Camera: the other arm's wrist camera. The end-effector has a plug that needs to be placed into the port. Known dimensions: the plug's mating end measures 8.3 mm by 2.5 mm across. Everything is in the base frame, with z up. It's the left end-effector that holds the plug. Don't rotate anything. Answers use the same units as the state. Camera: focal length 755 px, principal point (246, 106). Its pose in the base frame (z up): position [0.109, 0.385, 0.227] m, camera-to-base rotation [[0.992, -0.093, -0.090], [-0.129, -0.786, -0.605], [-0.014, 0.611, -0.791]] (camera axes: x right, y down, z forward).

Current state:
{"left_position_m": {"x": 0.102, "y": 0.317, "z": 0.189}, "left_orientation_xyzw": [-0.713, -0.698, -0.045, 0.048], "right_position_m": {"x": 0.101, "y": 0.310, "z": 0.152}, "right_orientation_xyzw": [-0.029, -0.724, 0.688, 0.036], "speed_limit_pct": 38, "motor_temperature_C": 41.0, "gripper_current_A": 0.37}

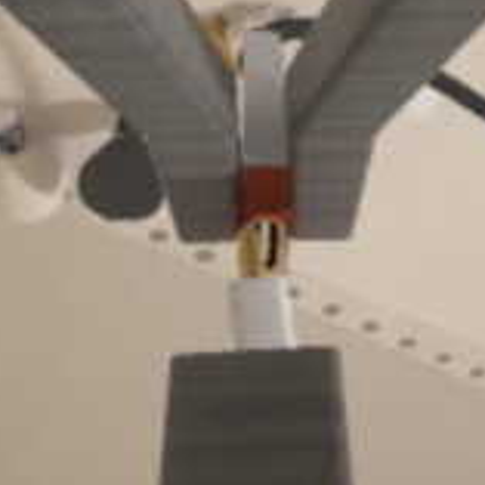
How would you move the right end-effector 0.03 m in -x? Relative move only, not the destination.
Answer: {"x": -0.030, "y": 0.000, "z": 0.000}

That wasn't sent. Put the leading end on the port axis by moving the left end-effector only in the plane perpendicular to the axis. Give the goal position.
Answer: {"x": 0.103, "y": 0.312, "z": 0.189}
